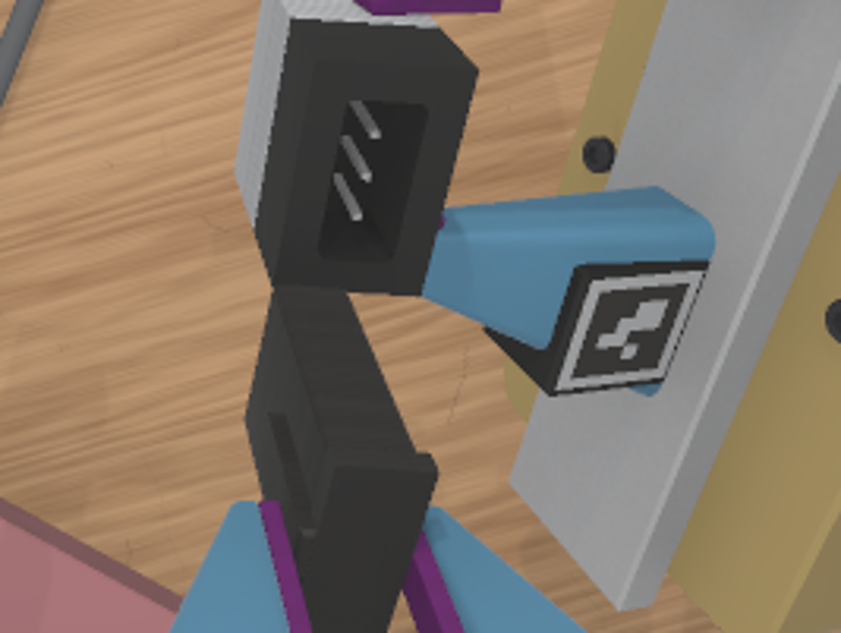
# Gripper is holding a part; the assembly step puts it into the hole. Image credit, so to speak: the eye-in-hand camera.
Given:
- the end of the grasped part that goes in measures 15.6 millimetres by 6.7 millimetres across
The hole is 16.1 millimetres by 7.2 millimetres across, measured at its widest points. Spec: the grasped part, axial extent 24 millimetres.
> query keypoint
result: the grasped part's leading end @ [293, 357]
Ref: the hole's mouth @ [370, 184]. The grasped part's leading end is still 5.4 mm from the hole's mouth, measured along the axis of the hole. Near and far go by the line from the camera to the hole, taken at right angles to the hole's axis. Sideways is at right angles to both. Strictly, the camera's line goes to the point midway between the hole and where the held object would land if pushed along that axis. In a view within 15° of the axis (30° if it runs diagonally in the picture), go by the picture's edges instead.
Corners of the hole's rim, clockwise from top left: [347, 99], [430, 104], [392, 264], [314, 259]
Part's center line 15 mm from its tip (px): [331, 474]
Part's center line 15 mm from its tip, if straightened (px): [331, 474]
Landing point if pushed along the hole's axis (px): [282, 322]
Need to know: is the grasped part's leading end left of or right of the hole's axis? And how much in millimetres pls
12.2 mm left
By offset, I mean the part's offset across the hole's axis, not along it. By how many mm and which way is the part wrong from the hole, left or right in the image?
12.2 mm left
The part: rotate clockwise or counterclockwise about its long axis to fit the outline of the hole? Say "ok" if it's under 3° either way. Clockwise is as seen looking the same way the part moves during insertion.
ok
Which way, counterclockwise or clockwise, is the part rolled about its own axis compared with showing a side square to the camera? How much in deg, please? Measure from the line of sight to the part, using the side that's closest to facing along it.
25° clockwise
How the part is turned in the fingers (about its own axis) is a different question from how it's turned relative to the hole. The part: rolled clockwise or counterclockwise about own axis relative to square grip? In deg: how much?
4° clockwise
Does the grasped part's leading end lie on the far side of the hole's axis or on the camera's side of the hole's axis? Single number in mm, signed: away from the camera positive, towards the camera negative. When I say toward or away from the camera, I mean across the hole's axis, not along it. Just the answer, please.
+10.6
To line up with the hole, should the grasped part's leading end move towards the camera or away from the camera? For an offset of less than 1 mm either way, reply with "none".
Towards
